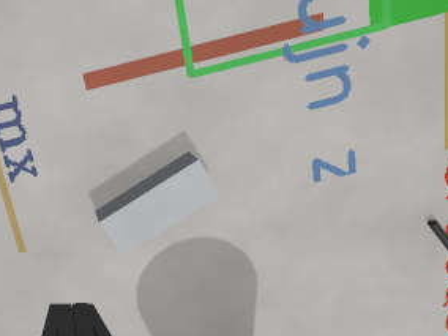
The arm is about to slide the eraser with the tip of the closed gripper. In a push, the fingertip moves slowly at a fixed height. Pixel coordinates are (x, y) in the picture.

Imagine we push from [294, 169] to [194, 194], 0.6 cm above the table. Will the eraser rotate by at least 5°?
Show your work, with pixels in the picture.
In the picture, it goes mostly left.
The center of mass is at [155, 203].
The push's line passes through the center of mass.
Pushing left, through the center of mass, slides it with almost no turn.
Answer: No.
